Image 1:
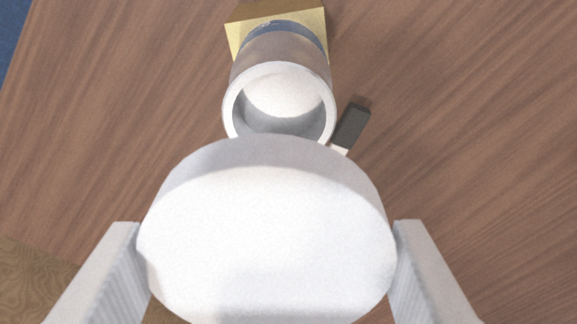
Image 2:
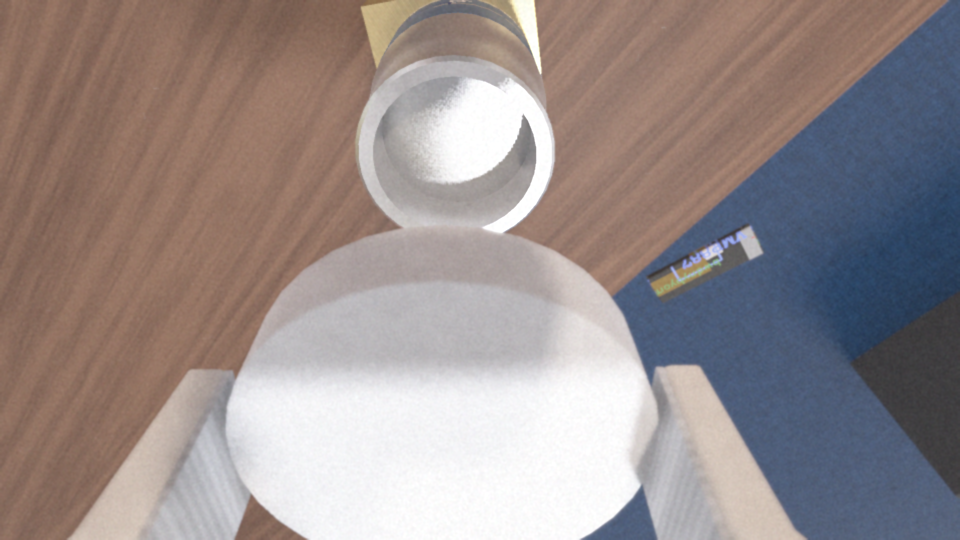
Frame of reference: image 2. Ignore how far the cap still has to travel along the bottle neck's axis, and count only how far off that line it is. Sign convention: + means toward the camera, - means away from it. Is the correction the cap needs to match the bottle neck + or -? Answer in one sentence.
The correction is +.
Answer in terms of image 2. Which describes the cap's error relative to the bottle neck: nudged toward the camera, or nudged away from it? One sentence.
It's nudged away from the camera.
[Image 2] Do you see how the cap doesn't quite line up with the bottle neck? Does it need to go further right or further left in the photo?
It needs to go further left.
